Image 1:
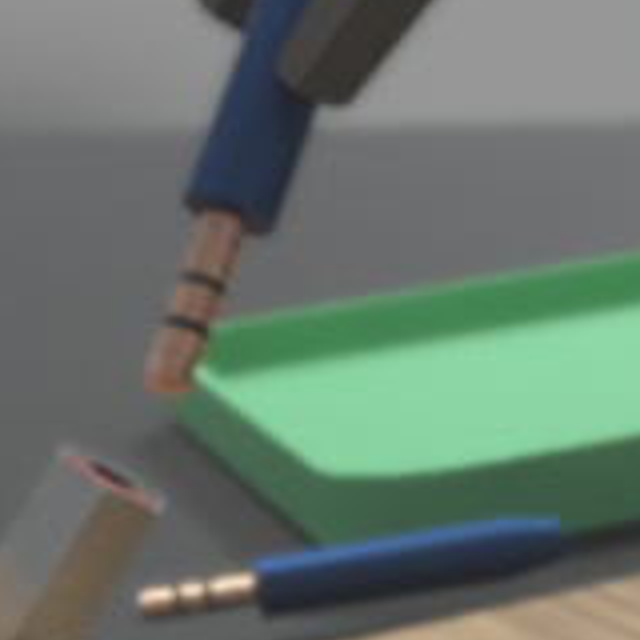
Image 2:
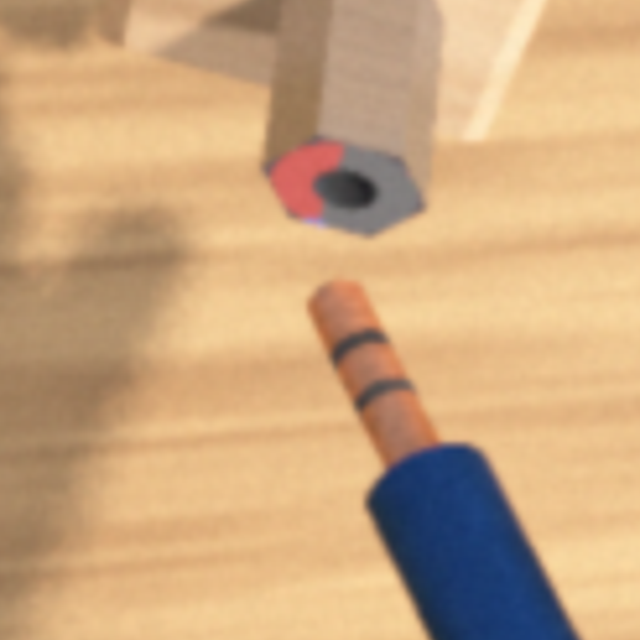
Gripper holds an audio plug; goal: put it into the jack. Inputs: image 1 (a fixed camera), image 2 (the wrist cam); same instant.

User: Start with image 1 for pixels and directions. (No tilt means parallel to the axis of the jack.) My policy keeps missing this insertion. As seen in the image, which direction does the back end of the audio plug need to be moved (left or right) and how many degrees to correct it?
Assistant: Right, 11 degrees
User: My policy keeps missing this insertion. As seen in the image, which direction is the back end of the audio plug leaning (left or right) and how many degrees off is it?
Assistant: Left, 11 degrees
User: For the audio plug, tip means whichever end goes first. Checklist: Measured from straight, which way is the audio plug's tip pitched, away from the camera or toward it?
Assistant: The tip is pitched 25° toward the camera.
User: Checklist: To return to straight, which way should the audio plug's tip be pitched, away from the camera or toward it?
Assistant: The tip should be pitched 25° away from the camera.
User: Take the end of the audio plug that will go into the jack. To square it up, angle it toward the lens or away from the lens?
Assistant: Away from the lens
